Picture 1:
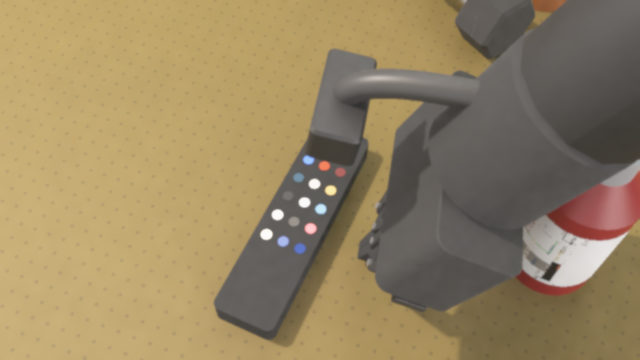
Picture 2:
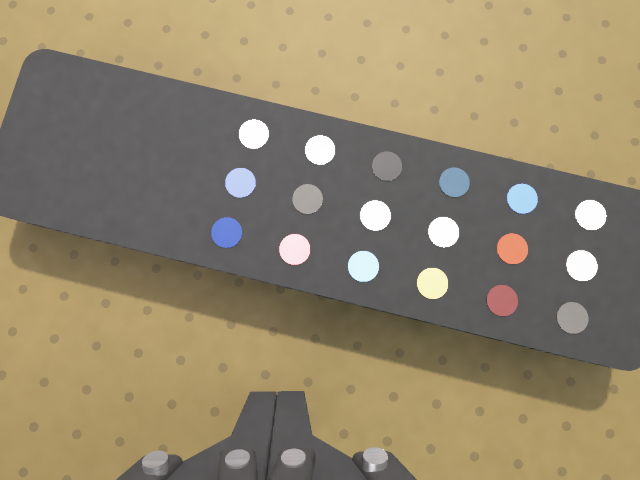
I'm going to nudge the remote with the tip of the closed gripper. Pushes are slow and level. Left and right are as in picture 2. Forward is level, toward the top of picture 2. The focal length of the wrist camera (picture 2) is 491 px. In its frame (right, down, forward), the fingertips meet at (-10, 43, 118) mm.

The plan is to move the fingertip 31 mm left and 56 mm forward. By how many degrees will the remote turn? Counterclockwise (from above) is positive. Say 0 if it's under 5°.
-16

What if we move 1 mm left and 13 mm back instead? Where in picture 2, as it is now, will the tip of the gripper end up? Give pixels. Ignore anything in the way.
(274, 473)

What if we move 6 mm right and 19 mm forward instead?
(302, 338)
